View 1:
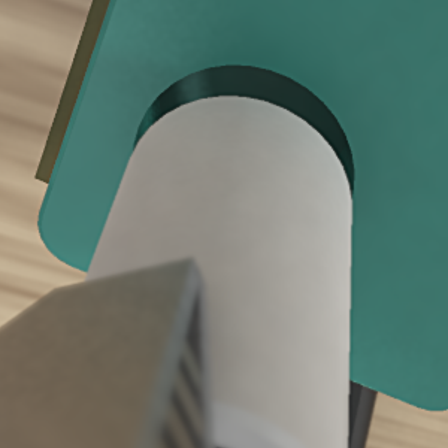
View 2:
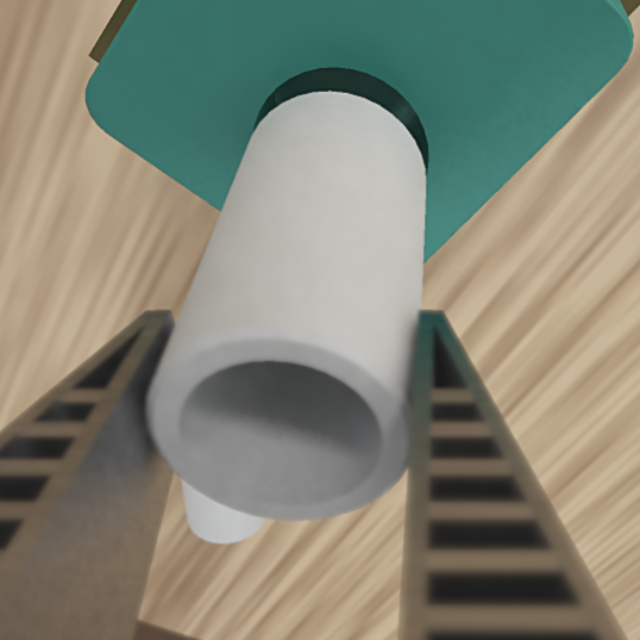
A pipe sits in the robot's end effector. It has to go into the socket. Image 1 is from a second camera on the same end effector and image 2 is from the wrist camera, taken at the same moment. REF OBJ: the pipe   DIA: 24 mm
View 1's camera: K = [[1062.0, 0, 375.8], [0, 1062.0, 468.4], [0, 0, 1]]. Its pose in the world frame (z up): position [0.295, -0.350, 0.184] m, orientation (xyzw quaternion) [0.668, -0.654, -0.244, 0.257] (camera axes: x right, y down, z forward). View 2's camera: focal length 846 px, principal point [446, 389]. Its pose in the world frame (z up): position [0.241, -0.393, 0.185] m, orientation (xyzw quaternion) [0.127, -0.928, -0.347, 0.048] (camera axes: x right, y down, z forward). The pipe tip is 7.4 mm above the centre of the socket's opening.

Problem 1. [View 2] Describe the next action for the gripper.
It's lined up and straight, so push it straight in.
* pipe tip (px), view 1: [238, 207]
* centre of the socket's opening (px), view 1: [244, 175]
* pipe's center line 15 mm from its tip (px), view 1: [224, 282]
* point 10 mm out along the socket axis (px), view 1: [236, 219]
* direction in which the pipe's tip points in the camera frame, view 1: [-0.01, -0.66, 0.75]
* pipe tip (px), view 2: [335, 180]
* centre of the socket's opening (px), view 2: [341, 155]
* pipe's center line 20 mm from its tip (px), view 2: [318, 262]
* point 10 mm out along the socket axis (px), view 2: [333, 189]
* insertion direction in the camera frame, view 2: [0.00, -0.66, 0.75]
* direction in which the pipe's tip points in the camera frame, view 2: [0.00, -0.66, 0.75]
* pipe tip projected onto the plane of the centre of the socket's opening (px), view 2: [341, 155]
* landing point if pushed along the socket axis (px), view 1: [244, 175]
